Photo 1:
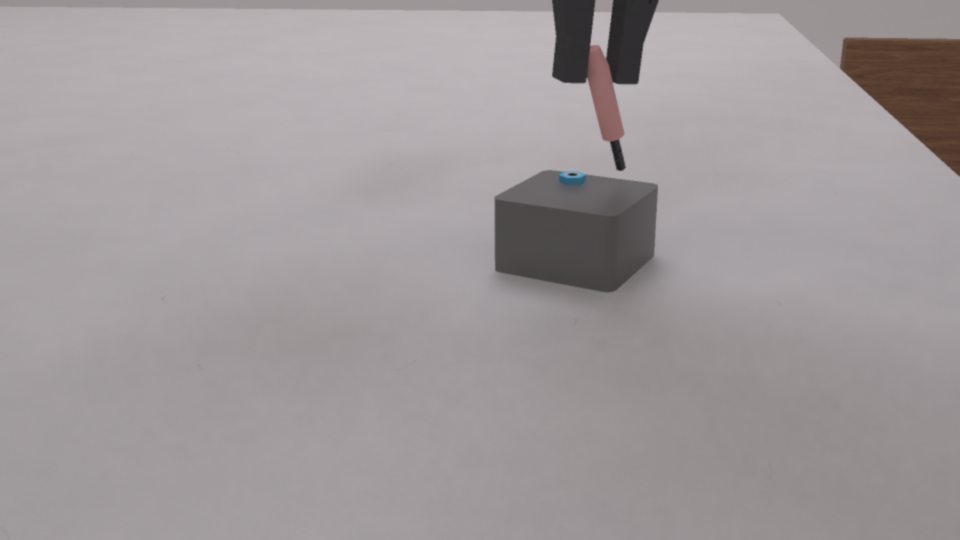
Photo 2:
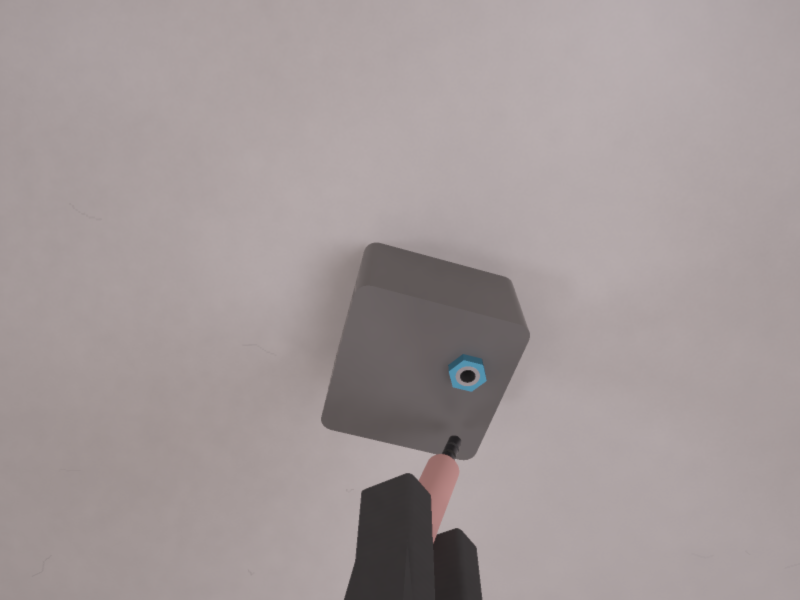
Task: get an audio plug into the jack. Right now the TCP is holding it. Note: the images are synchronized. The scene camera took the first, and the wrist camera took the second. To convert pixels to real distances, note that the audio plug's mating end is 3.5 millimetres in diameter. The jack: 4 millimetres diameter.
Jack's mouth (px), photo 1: (572, 174)
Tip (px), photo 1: (621, 169)
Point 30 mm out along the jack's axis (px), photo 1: (574, 93)
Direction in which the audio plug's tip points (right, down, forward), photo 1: [0.28, 0.80, 0.53]
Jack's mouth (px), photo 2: (467, 376)
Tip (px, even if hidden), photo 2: (455, 440)
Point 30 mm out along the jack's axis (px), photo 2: (479, 464)
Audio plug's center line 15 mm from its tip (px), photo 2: (441, 471)
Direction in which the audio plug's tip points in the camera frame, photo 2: [0.31, -0.25, 0.92]
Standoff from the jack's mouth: 4 mm
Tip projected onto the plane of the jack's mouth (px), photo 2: (454, 430)
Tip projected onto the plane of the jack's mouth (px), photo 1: (620, 179)
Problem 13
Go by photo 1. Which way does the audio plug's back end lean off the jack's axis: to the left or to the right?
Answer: Left
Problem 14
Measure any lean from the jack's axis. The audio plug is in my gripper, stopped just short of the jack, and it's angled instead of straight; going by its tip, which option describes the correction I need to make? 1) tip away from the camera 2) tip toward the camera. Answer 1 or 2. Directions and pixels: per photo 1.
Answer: 2
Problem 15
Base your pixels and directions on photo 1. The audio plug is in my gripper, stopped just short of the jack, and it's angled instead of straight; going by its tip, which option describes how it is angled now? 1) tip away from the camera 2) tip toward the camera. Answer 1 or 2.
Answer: 1
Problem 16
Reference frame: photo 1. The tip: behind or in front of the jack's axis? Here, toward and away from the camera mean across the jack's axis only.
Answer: In front
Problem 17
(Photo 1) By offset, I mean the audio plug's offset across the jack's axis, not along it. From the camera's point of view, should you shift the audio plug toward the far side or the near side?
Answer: The far side
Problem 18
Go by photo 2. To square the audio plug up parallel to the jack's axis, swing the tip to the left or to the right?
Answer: Left
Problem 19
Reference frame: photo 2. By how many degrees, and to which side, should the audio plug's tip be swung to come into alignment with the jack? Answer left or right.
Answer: 14 degrees, left
